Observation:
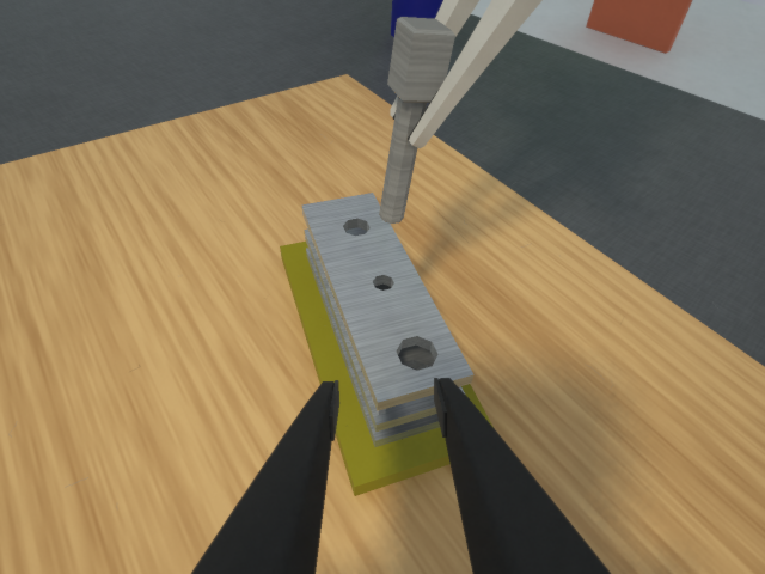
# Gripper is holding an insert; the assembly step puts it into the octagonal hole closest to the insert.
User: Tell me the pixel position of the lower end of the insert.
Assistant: [391, 217]

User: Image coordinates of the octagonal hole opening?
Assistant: [383, 282]

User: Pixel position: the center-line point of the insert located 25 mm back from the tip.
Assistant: [401, 158]

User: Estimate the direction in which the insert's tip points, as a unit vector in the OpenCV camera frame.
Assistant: [-0.14, 0.74, 0.66]

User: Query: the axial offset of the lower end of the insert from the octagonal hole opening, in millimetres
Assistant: 39.6

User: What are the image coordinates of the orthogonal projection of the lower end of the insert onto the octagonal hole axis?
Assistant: [387, 212]

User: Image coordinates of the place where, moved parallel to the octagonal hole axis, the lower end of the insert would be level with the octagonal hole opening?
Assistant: [386, 287]

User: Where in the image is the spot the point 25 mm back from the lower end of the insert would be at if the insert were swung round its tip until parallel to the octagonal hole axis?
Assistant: [394, 161]

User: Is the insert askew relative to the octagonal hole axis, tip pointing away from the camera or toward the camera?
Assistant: toward

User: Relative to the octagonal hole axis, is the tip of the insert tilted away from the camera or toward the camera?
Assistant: toward

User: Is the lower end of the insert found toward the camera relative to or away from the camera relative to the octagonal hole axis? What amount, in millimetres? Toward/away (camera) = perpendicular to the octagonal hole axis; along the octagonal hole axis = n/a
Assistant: 3.2 mm toward

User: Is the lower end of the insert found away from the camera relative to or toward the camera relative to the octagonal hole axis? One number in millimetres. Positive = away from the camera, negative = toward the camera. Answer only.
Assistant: -3.2

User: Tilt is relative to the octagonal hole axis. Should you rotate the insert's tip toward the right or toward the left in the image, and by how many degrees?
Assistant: Toward the right, 6°

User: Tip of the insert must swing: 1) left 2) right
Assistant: 2
